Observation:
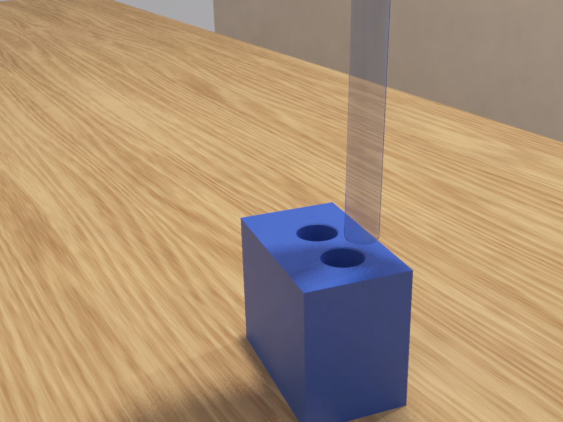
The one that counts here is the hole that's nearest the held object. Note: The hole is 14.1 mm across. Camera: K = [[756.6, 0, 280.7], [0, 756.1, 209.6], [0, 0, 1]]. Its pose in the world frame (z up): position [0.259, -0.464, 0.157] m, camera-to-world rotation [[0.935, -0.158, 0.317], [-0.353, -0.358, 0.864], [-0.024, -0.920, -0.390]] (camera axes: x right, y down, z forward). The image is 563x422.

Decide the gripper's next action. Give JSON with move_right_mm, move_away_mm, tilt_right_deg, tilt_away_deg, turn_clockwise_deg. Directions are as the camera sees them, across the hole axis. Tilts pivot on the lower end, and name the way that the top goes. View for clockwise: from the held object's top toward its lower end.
{"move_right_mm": -5.9, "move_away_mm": 1.2, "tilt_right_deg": -1, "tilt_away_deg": -3, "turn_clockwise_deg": 0}
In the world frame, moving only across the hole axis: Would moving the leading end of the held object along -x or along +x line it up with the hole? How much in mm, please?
-x, 4.7 mm
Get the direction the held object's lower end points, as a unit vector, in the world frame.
[-0.04, -0.04, -1.00]
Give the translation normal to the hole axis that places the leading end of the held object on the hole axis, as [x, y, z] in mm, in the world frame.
[-4.7, 3.7, 0.0]
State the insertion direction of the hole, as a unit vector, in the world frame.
[0.00, 0.00, -1.00]
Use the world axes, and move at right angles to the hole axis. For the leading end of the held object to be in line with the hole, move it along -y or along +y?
+y
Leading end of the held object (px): (361, 238)
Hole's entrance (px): (342, 256)
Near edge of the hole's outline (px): (342, 267)
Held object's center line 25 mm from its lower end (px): (364, 161)
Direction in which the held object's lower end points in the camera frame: [0.00, 0.94, 0.34]
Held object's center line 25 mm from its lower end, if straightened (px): (363, 162)
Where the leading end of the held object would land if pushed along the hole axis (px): (361, 259)
